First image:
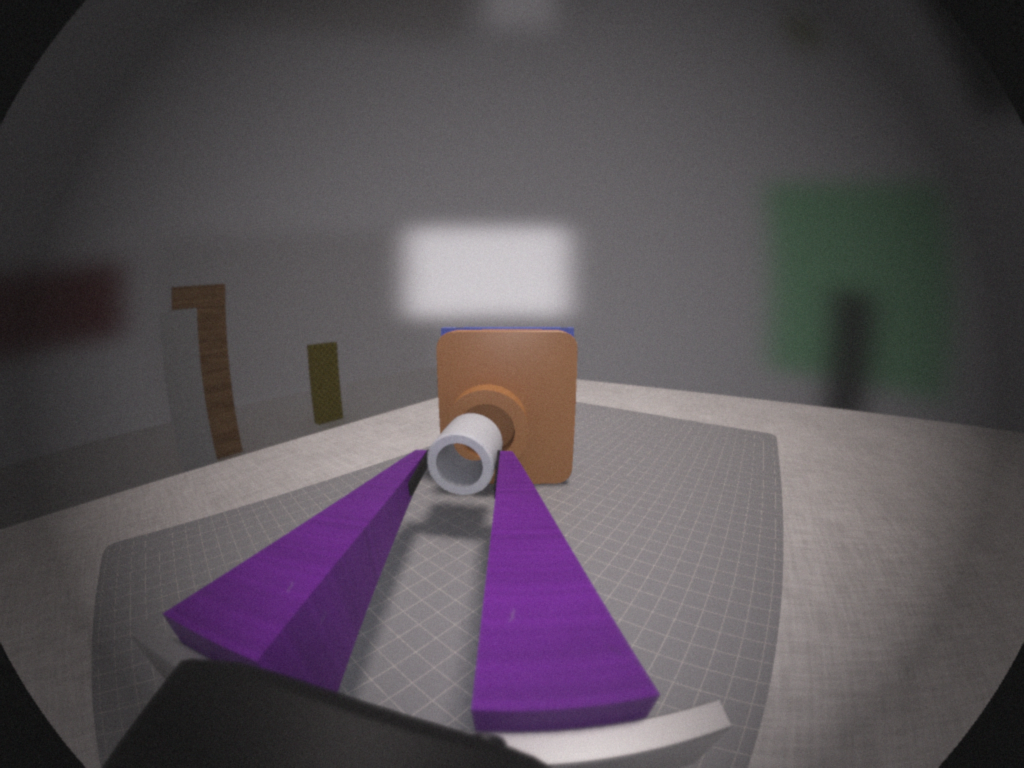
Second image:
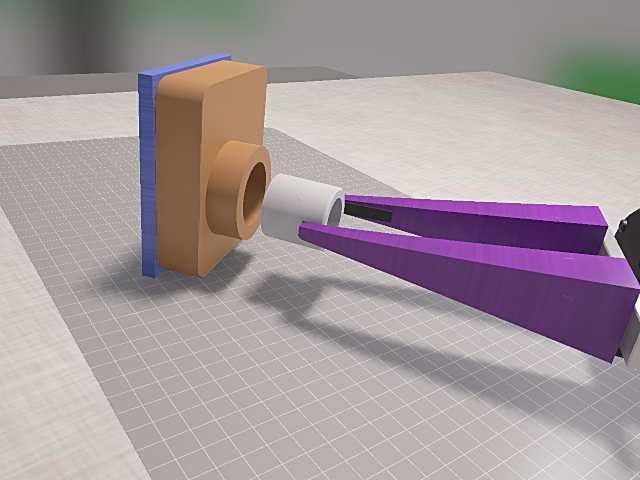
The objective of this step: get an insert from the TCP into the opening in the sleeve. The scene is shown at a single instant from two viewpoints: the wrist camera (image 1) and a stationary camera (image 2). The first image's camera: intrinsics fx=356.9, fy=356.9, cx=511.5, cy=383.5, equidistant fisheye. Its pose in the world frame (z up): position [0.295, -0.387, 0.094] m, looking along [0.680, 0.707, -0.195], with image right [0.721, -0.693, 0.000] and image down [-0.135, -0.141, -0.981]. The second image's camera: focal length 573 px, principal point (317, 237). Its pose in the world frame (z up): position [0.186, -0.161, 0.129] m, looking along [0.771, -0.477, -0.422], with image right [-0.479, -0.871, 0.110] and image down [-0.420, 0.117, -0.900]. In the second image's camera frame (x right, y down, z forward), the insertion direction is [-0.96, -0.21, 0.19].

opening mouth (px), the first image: (486, 431)
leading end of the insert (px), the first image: (473, 441)
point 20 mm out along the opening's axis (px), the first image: (482, 446)
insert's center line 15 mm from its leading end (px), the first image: (465, 454)
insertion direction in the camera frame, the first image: [0.00, -0.19, 0.98]
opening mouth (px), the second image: (255, 193)
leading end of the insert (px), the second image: (274, 205)
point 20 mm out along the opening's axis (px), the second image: (298, 202)
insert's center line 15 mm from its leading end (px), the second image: (307, 213)
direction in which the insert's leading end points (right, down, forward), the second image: [-0.93, -0.25, 0.28]
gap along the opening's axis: 11 mm
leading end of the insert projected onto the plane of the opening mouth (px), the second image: (250, 200)
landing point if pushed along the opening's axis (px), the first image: (475, 433)

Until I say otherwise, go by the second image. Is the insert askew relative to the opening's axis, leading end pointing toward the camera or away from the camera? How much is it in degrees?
away, 5°

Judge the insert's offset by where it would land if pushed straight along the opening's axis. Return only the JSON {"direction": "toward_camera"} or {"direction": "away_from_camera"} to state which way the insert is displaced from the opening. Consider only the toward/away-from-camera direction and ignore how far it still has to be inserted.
{"direction": "toward_camera"}

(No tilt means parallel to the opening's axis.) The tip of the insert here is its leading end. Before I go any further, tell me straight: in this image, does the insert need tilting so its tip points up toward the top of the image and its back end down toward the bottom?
No

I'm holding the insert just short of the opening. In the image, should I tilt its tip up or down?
Down

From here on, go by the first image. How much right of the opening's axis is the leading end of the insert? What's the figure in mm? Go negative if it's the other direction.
-5
